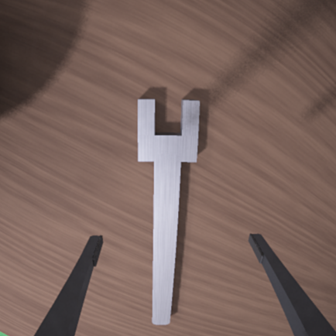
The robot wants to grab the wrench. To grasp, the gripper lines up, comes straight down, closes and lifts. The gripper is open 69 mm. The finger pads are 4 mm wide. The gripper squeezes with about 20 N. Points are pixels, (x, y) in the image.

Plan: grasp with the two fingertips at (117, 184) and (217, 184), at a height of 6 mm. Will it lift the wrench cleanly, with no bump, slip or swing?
Yes
